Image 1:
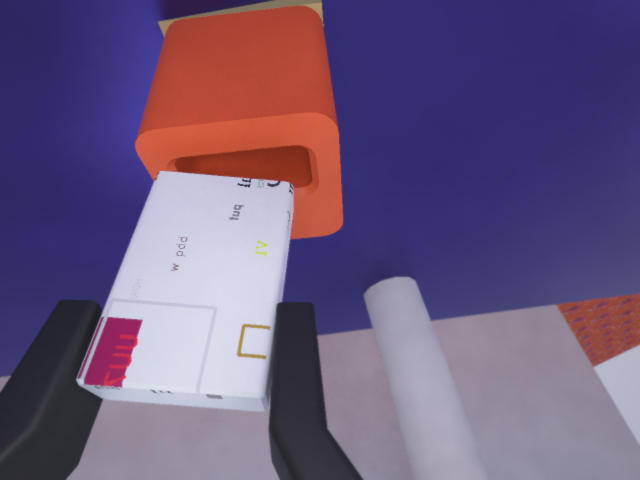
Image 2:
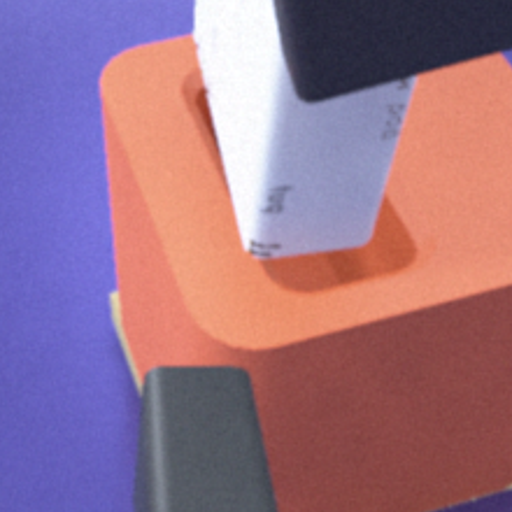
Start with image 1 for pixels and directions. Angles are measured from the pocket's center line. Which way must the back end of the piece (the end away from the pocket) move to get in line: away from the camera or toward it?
Toward it
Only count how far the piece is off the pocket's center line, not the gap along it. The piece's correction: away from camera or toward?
Away from the camera.
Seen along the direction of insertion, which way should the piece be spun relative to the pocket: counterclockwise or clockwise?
It should be spun counterclockwise.
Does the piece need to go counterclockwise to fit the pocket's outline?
Yes
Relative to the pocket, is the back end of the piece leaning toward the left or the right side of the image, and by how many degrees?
Toward the left side, 7 degrees
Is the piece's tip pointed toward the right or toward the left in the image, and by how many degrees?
Toward the right, 7°
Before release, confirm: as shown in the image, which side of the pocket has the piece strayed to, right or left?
Left
